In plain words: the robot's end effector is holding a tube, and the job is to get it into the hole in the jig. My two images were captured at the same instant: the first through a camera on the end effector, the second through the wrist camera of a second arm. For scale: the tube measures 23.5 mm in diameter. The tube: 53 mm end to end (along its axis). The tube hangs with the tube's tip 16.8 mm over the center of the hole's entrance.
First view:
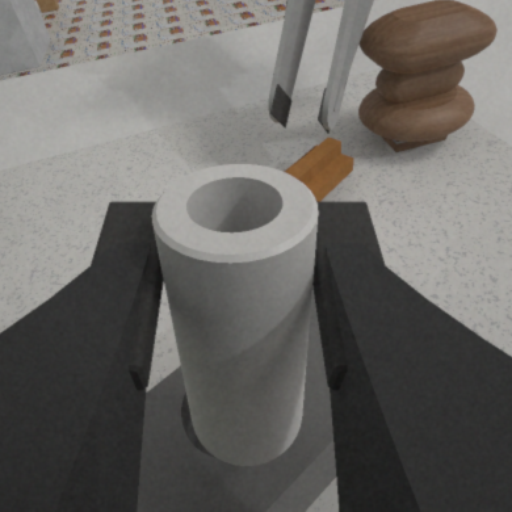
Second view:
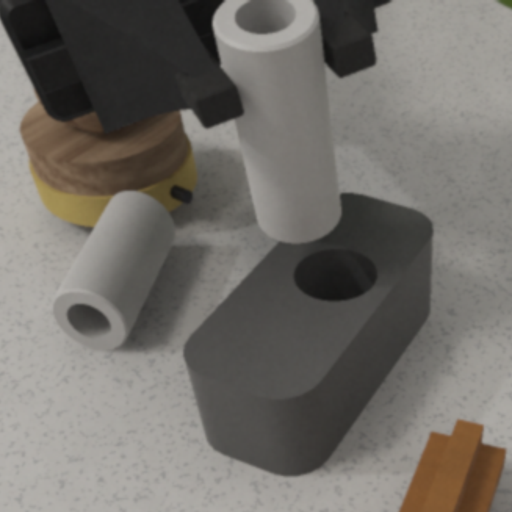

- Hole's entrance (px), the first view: (228, 405)
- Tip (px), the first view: (246, 406)
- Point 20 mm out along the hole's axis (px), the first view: (215, 366)
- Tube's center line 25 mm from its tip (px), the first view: (242, 330)
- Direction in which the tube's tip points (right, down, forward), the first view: [0.04, 0.82, 0.57]
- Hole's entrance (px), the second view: (335, 274)
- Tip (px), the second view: (299, 212)
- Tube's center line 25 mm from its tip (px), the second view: (285, 130)
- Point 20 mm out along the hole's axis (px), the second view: (331, 211)
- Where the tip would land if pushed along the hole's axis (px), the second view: (304, 265)
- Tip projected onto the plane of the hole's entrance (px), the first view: (255, 437)
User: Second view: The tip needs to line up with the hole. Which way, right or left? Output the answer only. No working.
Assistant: Right
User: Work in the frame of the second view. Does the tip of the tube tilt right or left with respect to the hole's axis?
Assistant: Right
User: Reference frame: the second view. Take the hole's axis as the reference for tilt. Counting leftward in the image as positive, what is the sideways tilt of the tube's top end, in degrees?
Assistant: 3°
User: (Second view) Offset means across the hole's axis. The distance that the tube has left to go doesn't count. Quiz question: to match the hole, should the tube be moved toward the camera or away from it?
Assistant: Toward it
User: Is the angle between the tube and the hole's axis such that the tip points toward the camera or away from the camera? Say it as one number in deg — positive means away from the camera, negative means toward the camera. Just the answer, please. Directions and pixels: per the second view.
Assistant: 8
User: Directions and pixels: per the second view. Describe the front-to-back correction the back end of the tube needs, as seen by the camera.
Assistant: Leaning away from the camera
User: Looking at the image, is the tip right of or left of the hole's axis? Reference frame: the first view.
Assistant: Right
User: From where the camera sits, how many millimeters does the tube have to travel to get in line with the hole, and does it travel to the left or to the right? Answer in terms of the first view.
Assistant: 3.8 mm, to the left
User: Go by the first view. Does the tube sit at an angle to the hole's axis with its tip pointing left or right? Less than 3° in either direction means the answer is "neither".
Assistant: Left
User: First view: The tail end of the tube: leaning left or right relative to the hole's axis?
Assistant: Right
